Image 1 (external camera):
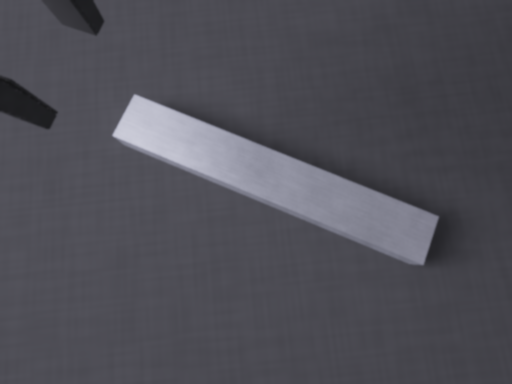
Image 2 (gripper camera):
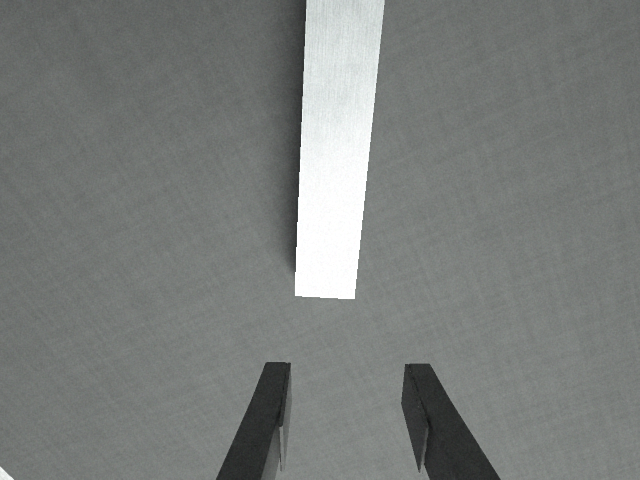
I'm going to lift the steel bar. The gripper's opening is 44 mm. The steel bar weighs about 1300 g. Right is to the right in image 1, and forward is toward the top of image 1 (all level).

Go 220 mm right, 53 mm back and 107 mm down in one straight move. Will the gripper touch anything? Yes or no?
Yes
